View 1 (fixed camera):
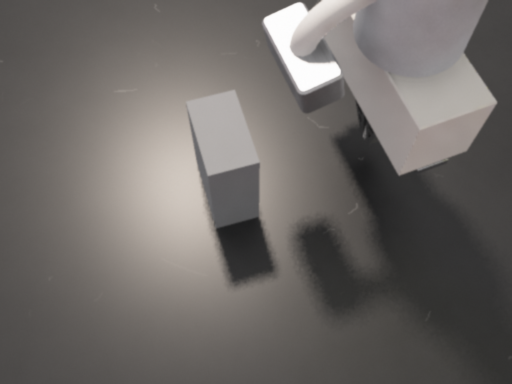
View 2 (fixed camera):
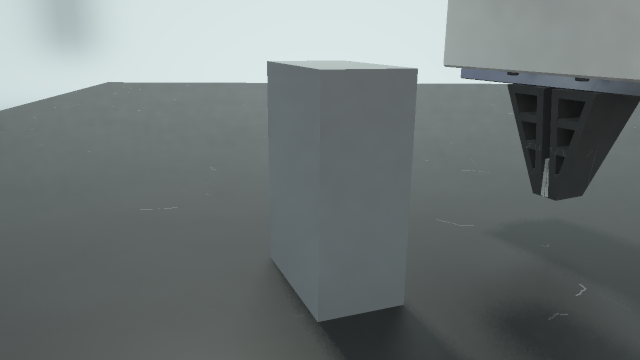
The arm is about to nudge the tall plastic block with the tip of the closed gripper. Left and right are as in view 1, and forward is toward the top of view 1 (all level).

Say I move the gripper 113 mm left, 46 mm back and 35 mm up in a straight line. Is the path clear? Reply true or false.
false
